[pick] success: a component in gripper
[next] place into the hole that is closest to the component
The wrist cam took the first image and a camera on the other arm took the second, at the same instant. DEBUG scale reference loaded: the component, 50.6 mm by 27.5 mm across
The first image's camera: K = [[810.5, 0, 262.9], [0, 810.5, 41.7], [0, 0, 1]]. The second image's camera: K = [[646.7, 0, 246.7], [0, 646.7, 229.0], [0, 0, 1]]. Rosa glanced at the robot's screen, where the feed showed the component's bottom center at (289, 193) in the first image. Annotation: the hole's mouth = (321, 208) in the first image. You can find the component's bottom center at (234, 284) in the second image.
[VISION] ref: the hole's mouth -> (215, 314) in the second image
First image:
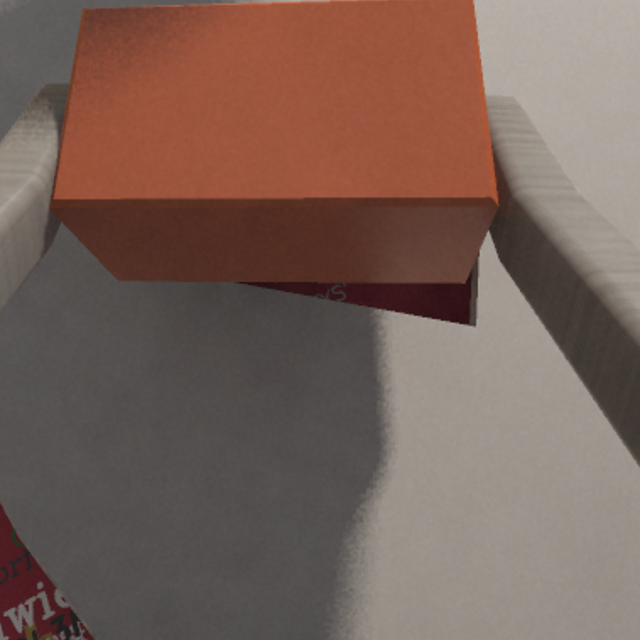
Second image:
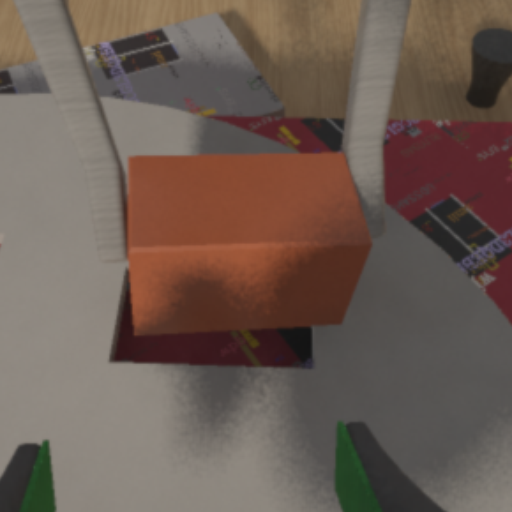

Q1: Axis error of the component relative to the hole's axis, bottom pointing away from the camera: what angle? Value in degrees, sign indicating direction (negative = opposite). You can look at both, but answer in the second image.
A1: -2

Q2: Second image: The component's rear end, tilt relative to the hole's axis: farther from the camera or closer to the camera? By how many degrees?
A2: 2 deg farther

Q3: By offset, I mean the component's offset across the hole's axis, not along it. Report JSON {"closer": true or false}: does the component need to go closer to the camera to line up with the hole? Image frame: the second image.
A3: {"closer": true}

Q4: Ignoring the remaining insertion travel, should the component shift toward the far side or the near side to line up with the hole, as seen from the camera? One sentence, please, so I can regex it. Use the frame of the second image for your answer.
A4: It should shift toward the near side.

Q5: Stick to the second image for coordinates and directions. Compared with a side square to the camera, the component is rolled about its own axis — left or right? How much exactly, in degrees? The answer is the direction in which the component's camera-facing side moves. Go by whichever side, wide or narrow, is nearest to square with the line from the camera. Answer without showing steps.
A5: 12 deg right

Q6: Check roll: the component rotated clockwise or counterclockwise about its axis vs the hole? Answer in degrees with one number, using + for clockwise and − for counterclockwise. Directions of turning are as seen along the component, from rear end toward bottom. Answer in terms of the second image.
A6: -8
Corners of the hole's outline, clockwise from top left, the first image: (188, 106), (483, 154), (476, 326), (147, 266)
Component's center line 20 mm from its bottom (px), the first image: (279, 141)
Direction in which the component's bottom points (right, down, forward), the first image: [0.10, 0.51, 0.85]
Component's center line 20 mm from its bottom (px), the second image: (240, 235)
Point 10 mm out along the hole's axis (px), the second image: (213, 295)
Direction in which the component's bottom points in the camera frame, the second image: [-0.09, 0.64, 0.77]
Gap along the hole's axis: 10.9 mm
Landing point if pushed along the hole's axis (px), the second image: (235, 306)
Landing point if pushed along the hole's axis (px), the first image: (288, 218)

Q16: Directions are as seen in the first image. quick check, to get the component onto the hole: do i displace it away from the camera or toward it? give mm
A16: away from the camera, 2.5 mm
